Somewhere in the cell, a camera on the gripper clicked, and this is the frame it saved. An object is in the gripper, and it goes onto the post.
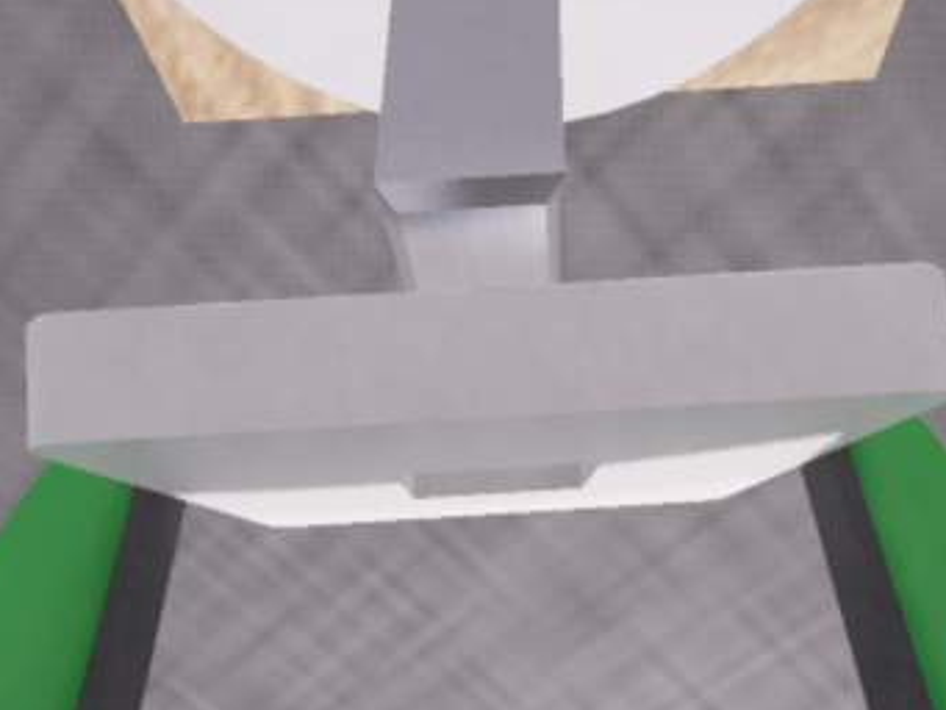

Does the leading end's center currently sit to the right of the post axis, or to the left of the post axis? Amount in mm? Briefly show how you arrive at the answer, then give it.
Leading end at (492, 398), post at (478, 260)
Gap along the axis ≈ 9.3 mm
Pushed straight on, it lands at (494, 294)
Its miss has a component of 15.9 px to the right
Scale that way ≈ 13.5 px/mm
Offset = 15.9 / 13.5 = 1.2 mm
So: right, 1.2 mm
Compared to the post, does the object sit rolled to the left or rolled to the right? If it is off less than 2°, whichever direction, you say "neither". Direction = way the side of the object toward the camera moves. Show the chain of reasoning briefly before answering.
Across its leading end, its midline runs from (189, 417) to (792, 380)
Matched to the post, that would run from (198, 422) to (800, 374)
So it's rolled about 4° to the right
So: right
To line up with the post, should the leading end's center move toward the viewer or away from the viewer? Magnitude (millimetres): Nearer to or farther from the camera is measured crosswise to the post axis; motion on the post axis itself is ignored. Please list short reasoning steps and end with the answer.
Leading end at (492, 398), post at (478, 260)
Gap along the axis ≈ 9.3 mm
Pushed straight on, it lands at (494, 294)
Its miss has a component of 33.5 px away from the viewer
Scale that way ≈ 9.04 px/mm
Offset = 33.5 / 9.04 = 3.7 mm
So: toward, 3.7 mm
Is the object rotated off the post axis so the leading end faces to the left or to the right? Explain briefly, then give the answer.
Leading end at (492, 398)
10 mm back along its center line: (501, 537)
If it were straight, that would be at (491, 527)
The difference has a component of 11.5 px to the right
At about 14.55 px/mm, that's 11.5 / 14.55 = 0.8 mm
Its rear end leans asin(0.8 / 10) = 5° that way, so its leading end points to the left
So: left
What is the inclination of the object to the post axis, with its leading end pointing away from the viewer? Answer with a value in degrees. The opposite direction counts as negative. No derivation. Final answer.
-18
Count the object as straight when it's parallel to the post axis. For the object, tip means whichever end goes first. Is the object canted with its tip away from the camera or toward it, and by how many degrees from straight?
Tip toward the camera, 18°
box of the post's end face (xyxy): [396, 204, 550, 307]
